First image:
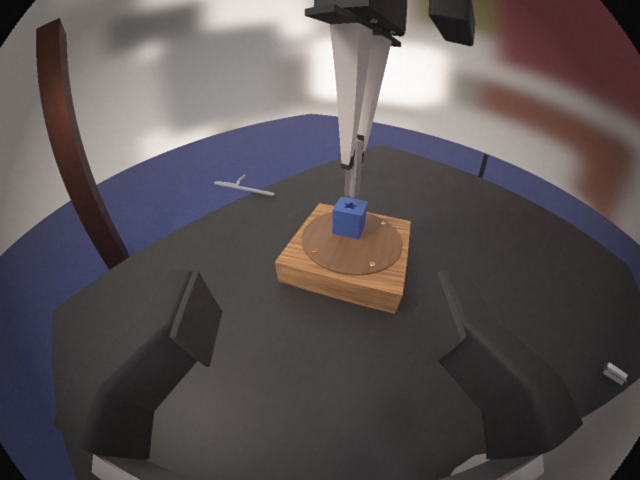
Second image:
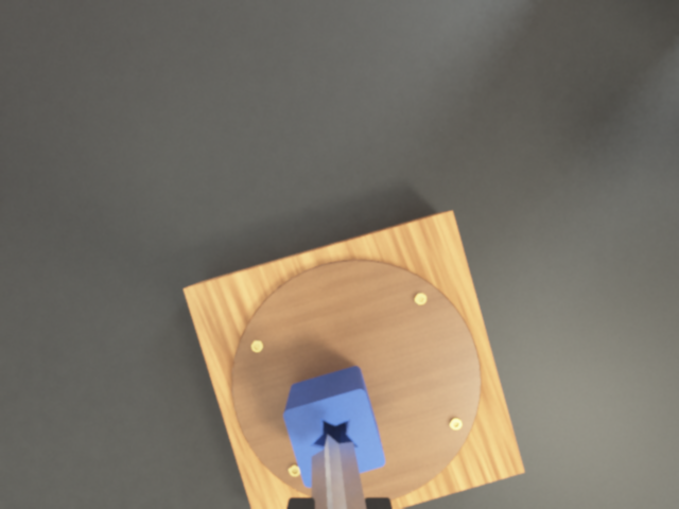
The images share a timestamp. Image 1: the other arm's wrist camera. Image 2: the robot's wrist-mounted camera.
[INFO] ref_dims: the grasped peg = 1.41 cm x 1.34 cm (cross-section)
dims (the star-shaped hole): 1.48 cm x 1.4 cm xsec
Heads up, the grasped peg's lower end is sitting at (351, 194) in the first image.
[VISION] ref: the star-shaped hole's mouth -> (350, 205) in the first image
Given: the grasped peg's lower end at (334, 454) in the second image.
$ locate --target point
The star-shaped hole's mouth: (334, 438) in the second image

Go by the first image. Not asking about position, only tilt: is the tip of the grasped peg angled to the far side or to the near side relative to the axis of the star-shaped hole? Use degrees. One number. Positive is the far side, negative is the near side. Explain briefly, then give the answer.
If it were straight, the grasped peg would be seen about 63° from end-on
It's seen about 61° from end-on
Its back end leans 63 - 61 = 2° to the near side, so its tip points to the far side
=> 2
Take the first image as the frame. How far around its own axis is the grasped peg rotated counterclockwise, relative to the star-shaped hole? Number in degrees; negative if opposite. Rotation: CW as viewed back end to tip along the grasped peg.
-16
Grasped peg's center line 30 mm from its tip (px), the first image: (353, 165)
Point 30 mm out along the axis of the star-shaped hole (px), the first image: (352, 177)
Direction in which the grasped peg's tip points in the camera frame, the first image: [0.03, 0.75, 0.67]
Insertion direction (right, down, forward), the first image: [0.01, 0.77, 0.63]
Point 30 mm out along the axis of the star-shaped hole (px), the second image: (335, 485)
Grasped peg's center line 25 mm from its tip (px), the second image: (338, 498)
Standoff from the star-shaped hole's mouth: 11.7 mm
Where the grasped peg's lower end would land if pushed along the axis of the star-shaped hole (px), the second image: (334, 438)
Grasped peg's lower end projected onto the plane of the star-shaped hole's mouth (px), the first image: (350, 205)
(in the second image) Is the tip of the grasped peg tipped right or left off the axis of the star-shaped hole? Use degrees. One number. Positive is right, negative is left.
-2
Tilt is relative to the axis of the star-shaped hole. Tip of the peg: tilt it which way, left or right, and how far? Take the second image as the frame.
2° to the right
